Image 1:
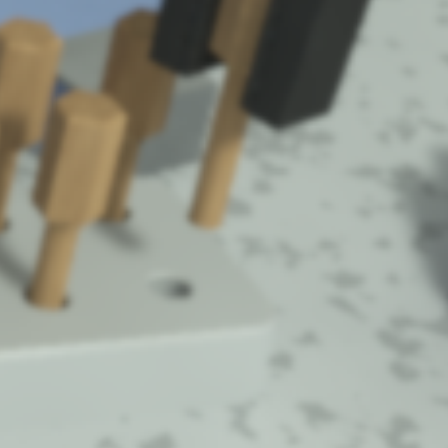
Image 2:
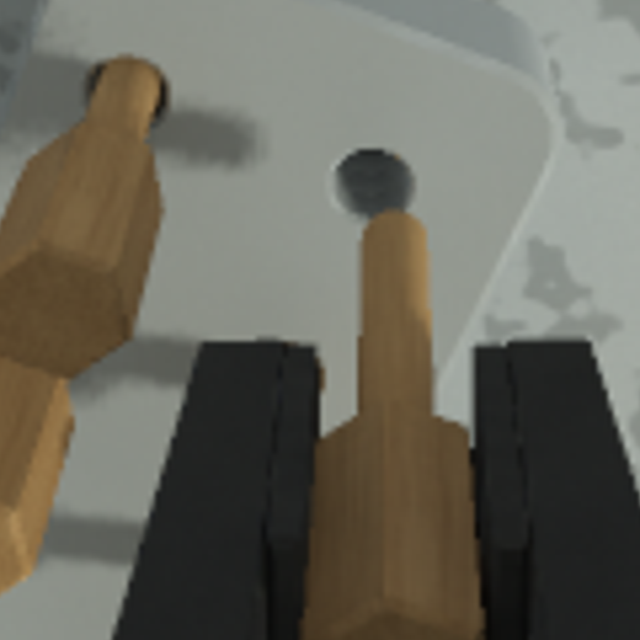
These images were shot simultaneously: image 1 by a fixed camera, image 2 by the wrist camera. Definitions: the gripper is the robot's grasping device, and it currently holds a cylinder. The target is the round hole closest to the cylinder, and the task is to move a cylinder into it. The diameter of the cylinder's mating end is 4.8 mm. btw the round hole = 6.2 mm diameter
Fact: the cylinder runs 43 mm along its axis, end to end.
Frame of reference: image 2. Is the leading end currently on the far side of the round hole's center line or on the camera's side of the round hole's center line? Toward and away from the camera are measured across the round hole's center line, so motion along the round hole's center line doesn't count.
Camera's side
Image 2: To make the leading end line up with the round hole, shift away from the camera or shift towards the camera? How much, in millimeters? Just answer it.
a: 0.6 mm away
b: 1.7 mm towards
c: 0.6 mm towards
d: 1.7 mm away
d
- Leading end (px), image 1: [204, 220]
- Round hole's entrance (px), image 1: [170, 285]
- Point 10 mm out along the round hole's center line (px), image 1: [185, 225]
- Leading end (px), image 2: [394, 240]
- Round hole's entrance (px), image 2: [371, 185]
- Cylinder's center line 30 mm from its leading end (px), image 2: [396, 511]
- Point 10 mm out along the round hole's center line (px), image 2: [370, 251]
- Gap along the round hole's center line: 11.2 mm
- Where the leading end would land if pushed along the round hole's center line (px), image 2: [393, 167]
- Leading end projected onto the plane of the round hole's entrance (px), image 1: [187, 287]
